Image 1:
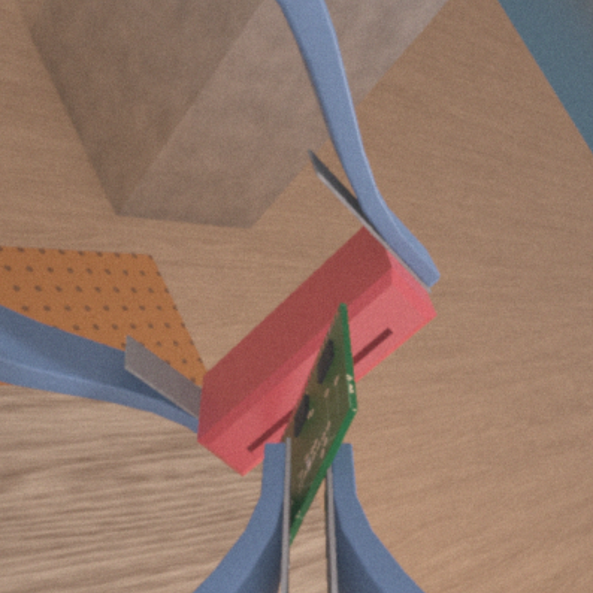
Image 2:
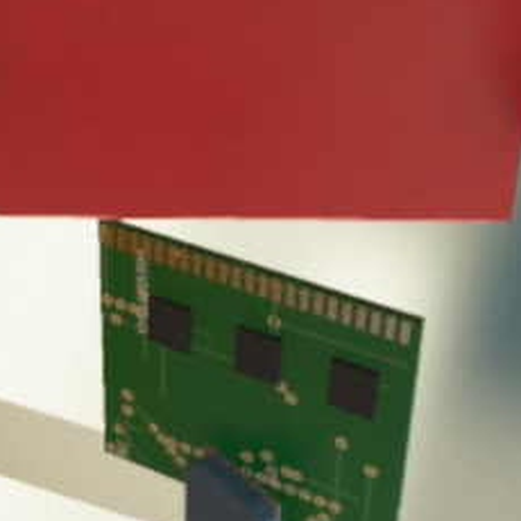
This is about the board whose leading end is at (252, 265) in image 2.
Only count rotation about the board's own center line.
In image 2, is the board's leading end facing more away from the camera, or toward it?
toward
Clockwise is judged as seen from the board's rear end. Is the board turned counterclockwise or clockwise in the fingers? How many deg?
clockwise, 21°
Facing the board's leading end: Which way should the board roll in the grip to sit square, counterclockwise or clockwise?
clockwise
